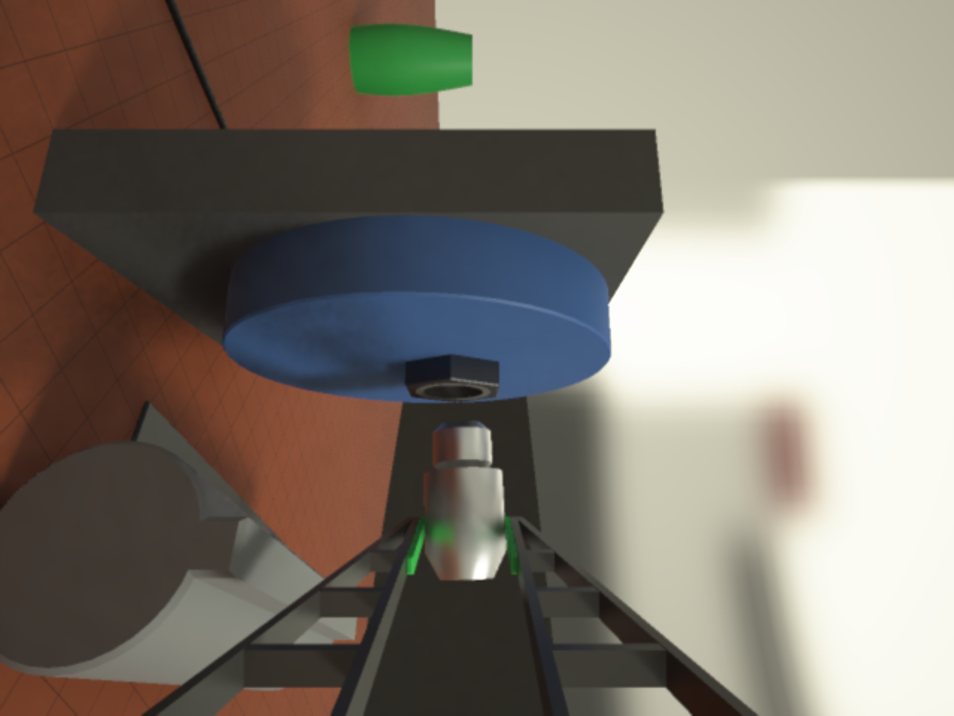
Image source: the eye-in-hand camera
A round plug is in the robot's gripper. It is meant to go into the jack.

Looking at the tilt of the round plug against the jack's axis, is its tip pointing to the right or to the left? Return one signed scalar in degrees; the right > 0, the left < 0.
-2

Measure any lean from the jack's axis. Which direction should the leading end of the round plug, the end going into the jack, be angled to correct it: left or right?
right

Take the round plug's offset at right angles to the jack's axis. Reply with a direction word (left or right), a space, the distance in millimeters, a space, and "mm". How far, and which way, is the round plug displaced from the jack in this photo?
right 2.4 mm

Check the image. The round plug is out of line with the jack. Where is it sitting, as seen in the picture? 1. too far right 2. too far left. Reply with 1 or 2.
1

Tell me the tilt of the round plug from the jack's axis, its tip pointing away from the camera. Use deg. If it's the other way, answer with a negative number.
3

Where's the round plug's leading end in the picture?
(461, 424)

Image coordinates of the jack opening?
(453, 392)

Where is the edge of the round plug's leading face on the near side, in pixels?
(461, 420)

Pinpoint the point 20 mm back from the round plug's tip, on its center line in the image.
(463, 495)

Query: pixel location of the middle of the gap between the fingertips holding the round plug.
(465, 524)

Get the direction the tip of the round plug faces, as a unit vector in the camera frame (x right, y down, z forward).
[-0.04, -0.94, 0.33]

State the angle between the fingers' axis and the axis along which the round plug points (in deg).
71

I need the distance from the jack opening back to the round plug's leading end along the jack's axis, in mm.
8.8

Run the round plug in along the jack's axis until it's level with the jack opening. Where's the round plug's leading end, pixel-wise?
(461, 395)
